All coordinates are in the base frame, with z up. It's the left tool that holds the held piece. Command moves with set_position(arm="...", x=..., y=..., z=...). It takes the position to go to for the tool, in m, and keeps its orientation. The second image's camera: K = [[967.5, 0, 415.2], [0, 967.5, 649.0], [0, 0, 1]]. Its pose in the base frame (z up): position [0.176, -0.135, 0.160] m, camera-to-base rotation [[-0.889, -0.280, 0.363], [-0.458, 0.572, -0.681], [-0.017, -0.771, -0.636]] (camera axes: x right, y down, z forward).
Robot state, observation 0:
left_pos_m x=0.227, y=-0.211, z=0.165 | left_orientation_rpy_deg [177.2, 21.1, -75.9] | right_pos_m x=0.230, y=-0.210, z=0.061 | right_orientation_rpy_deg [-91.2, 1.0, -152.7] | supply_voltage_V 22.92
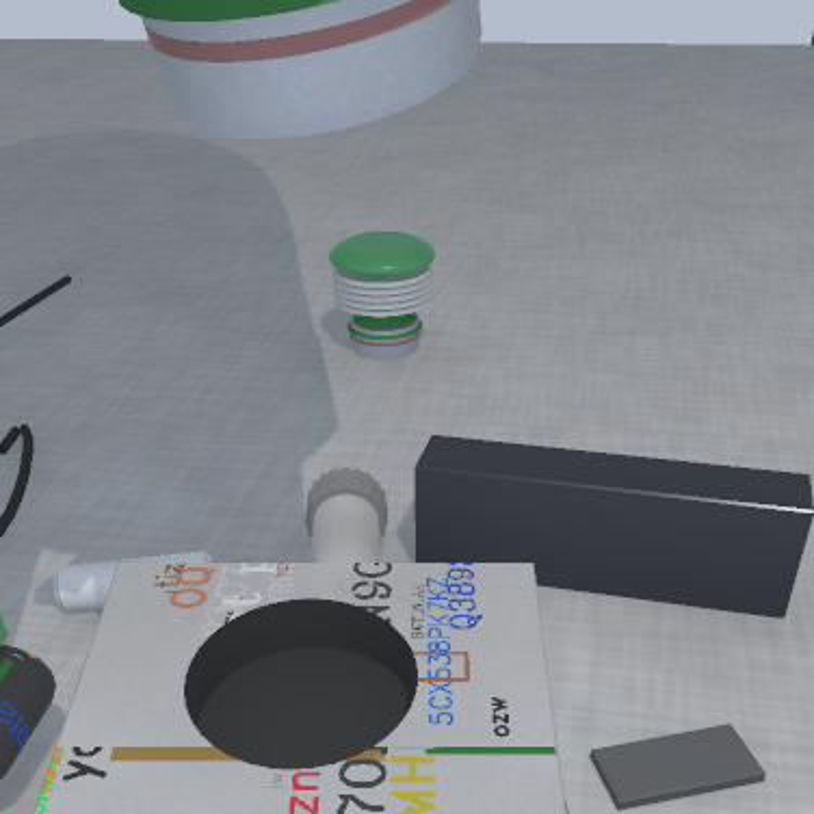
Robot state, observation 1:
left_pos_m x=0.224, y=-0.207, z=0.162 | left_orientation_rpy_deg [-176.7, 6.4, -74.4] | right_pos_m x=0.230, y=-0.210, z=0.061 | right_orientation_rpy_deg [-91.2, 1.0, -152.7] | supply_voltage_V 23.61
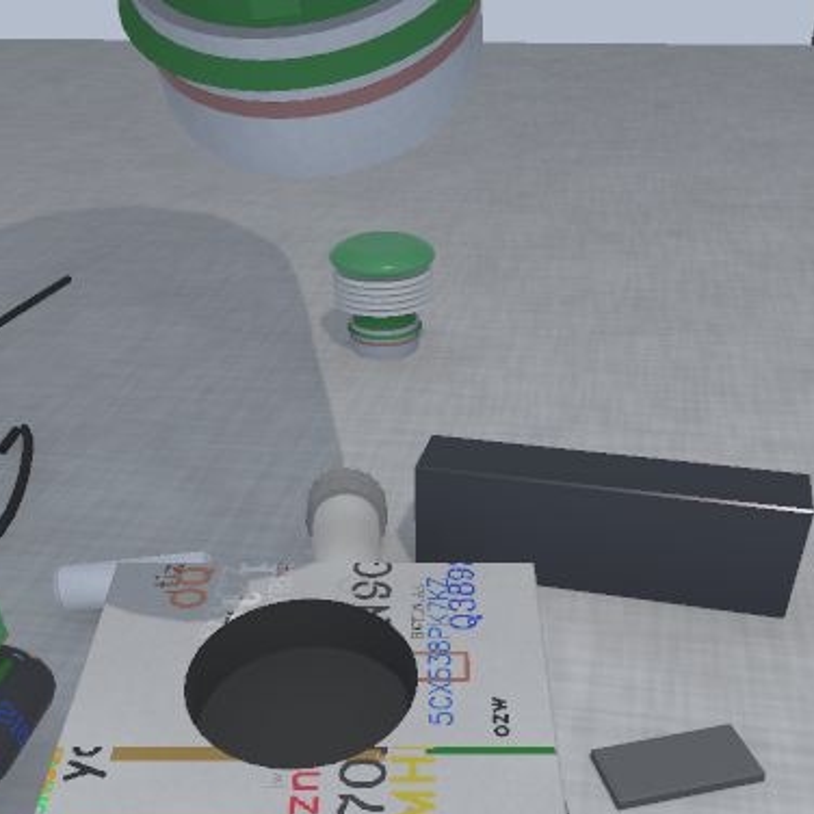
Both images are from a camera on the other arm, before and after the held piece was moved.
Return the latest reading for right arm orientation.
[-91.2, 1.0, -152.7]
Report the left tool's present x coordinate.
0.224
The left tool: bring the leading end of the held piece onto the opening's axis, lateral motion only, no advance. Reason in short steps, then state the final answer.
Now at x=0.224, y=-0.207, z=0.162
Move by x=-0.002, y=0.017, z=-0.001
x: 0.224 - 0.002 = 0.222
y: -0.207 + 0.017 = -0.190
z: 0.162 - 0.001 = 0.161
Final answer: set_position(arm="left", x=0.222, y=-0.190, z=0.161)
